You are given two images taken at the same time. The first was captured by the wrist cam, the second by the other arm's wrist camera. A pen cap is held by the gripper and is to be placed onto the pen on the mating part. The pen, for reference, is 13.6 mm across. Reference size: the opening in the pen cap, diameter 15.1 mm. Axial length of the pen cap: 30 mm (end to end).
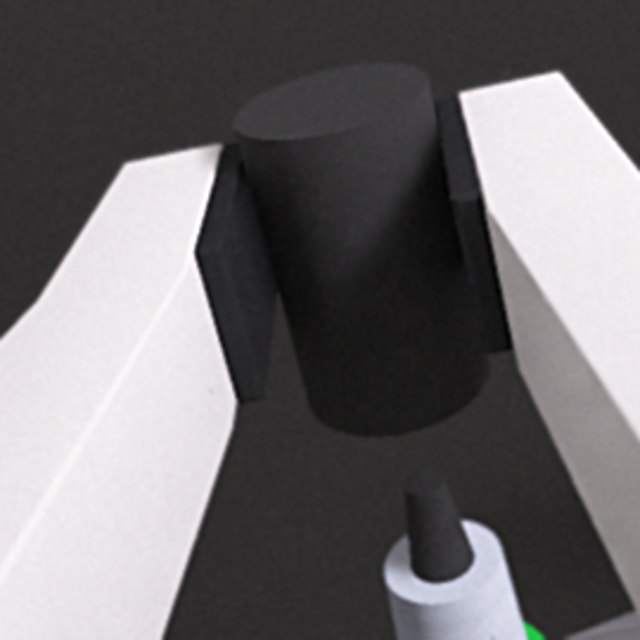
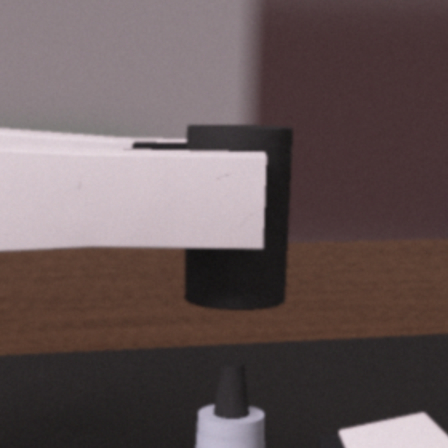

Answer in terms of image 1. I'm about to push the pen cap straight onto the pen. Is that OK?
Yes. It's lined up and straight, so guide it straight on.
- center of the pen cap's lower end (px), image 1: (399, 382)
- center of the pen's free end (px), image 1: (423, 482)
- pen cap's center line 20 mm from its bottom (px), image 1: (354, 198)
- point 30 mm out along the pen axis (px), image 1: (358, 216)
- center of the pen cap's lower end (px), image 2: (234, 300)
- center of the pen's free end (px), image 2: (232, 363)
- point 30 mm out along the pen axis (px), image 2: (237, 197)
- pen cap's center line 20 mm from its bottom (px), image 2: (238, 186)
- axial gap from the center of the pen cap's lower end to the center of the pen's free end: 12 mm
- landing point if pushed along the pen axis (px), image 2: (232, 363)
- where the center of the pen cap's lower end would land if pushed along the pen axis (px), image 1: (423, 482)
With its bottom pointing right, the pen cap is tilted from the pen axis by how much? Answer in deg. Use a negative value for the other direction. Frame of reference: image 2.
0
